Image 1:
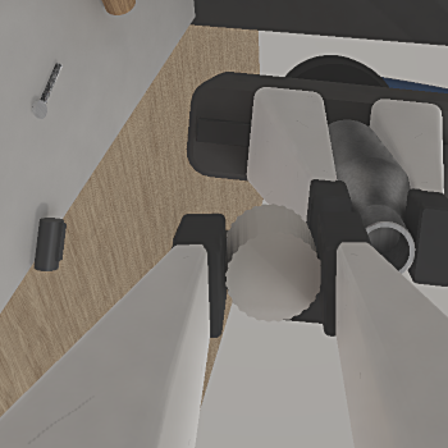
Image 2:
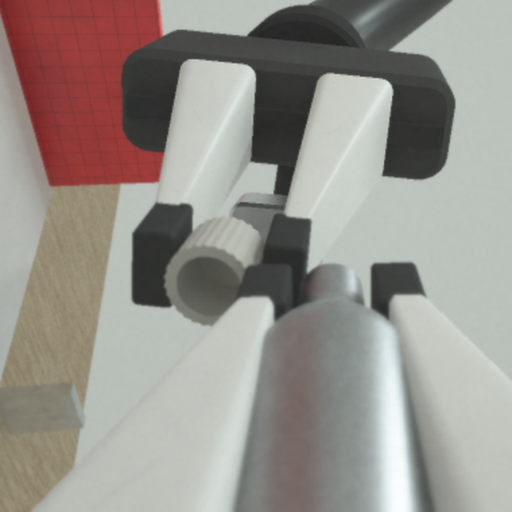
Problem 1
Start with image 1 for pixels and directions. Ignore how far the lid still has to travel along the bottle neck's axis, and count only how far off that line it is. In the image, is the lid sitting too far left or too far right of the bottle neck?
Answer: Left
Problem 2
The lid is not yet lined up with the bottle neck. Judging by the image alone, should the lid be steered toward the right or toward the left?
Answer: Toward the right
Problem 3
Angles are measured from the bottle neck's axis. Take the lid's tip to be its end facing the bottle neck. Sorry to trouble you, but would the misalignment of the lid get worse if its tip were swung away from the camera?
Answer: No
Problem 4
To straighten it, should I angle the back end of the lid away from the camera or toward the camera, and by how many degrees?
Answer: Toward the camera, 7 degrees
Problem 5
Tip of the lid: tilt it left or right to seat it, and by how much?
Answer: Right by 6°
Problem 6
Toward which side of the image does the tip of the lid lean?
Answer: Left
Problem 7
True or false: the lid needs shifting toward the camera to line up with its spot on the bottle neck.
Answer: False
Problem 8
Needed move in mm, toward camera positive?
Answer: -5.0 mm
